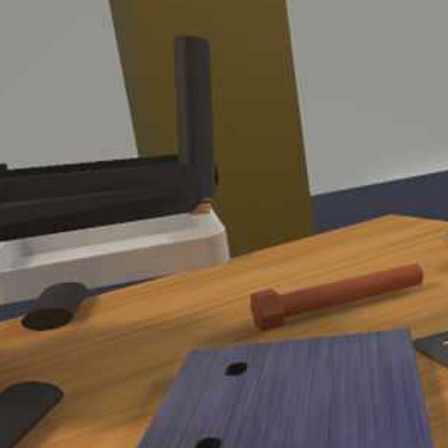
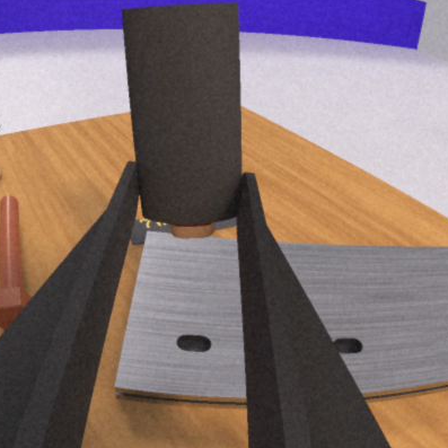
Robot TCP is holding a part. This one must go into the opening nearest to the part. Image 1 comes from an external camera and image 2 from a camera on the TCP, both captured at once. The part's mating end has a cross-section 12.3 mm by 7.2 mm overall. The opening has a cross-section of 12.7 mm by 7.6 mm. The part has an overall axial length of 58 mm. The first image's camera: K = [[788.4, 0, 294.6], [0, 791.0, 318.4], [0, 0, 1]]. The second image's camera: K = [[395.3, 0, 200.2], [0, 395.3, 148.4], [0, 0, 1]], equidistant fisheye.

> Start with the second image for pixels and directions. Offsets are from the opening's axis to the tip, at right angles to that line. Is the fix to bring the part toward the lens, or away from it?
Away from the lens, 5.4 mm.

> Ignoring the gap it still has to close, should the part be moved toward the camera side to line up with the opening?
No

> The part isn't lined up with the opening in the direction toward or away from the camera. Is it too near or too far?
Too near

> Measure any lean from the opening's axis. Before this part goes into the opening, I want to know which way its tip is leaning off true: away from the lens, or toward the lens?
Toward the lens

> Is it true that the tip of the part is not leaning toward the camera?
No

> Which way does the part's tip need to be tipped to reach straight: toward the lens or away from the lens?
Away from the lens, by 5°.

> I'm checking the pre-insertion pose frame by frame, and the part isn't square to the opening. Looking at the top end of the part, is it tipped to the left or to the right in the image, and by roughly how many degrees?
To the left, about 9°

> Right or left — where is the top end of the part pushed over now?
It is pushed over to the left.

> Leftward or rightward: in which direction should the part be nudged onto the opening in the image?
Rightward
